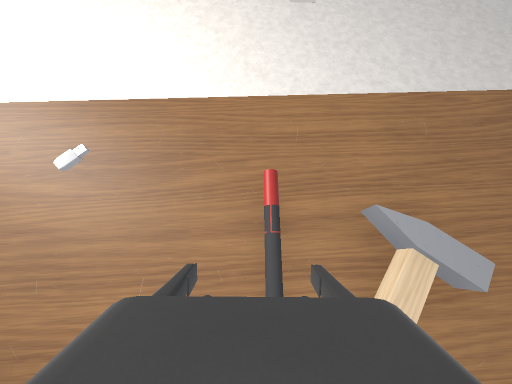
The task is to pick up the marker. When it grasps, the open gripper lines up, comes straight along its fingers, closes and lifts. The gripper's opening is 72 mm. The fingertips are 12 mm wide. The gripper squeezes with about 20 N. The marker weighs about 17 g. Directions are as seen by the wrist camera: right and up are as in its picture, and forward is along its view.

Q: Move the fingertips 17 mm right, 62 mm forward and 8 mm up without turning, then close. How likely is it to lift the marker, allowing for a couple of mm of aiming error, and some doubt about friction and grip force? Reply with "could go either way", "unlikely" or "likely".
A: could go either way
